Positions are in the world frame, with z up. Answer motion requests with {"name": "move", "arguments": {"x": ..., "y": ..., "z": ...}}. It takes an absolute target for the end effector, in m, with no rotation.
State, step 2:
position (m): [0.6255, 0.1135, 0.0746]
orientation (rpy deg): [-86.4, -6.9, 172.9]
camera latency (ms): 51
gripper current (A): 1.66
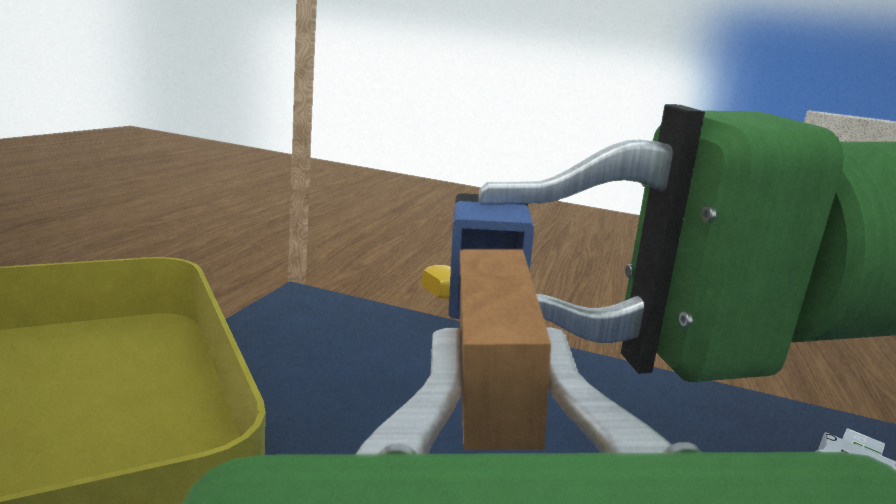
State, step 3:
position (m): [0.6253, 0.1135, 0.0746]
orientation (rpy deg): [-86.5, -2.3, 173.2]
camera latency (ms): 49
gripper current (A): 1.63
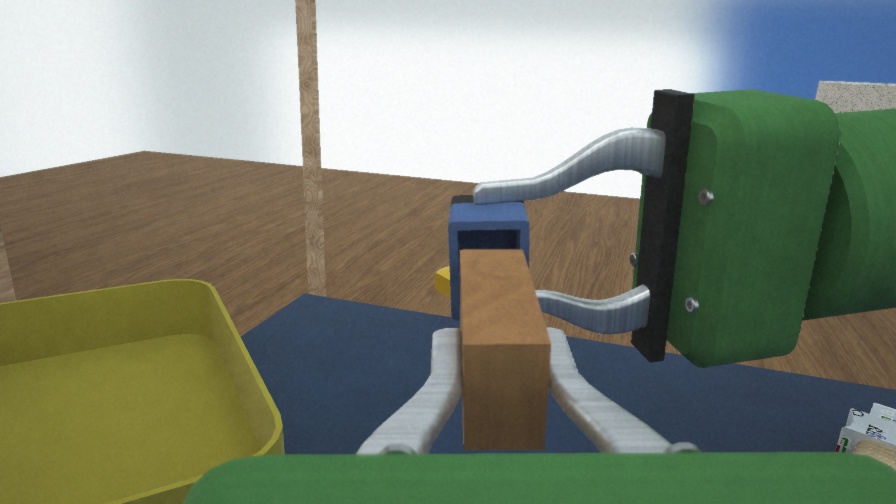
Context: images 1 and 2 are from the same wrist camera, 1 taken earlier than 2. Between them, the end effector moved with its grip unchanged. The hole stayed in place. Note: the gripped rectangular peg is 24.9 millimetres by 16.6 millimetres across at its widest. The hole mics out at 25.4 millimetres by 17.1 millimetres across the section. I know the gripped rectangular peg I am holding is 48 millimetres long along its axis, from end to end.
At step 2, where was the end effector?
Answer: [0.6255, 0.1135, 0.0746]

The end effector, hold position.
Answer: {"name": "move", "arguments": {"x": 0.6253, "y": 0.1135, "z": 0.0746}}
